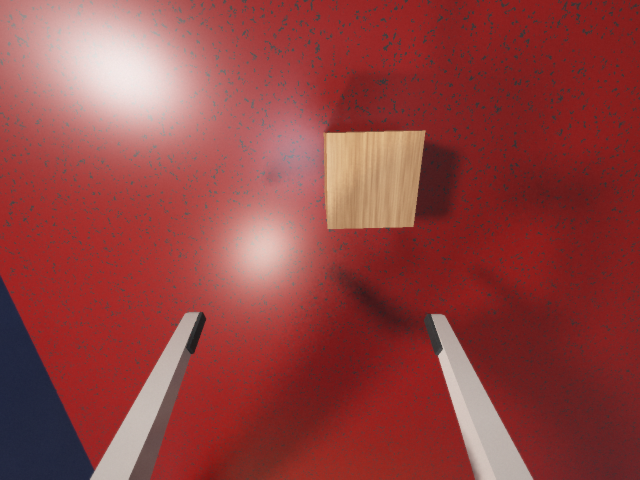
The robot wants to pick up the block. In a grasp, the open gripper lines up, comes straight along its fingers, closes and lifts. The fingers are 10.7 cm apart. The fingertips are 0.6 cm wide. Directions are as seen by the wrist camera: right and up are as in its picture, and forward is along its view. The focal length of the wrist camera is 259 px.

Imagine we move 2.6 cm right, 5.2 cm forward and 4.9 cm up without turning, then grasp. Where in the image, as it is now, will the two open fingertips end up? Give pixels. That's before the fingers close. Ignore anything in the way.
(276, 220) and (432, 222)

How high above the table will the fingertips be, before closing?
3.0 cm

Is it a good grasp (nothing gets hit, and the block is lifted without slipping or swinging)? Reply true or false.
false
